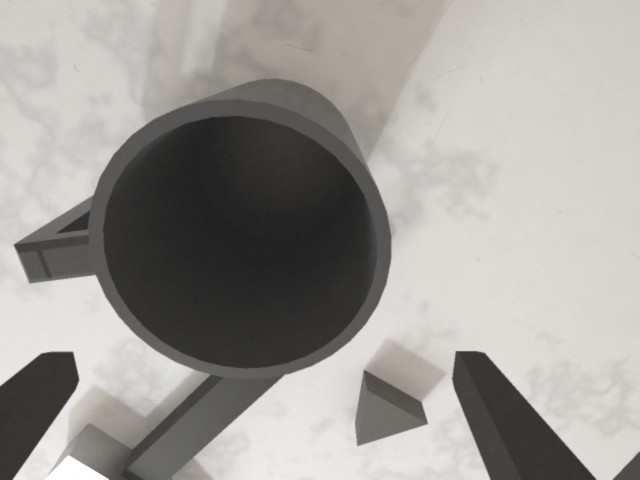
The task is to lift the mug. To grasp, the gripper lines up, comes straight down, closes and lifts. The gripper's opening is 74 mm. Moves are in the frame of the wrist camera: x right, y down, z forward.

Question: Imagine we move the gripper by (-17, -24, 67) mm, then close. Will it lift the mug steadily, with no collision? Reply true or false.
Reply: false
